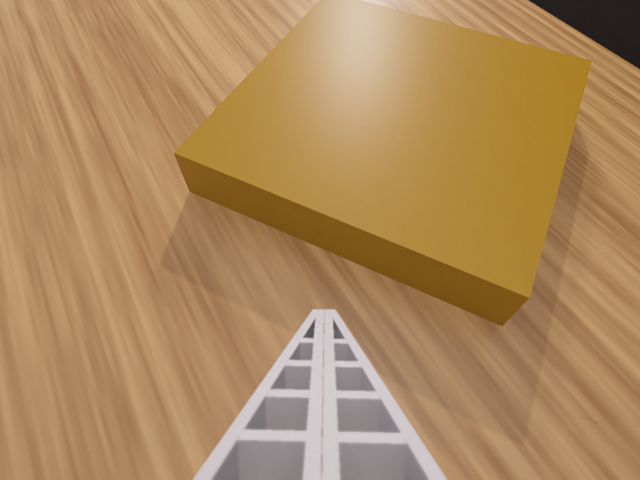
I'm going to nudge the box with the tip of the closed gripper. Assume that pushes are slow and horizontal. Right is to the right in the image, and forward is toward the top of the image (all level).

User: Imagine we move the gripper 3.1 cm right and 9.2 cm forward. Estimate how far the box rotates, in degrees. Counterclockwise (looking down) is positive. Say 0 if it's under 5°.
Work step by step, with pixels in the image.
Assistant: The push goes from (324, 316) to (389, 128).
In the image, it goes mostly up.
The center of mass is at (396, 124). Projected to the push's height, it's at (397, 120).
The push's line passes through the center of mass.
Pushing up, through the center of mass, slides it with almost no turn.
Answer: 0
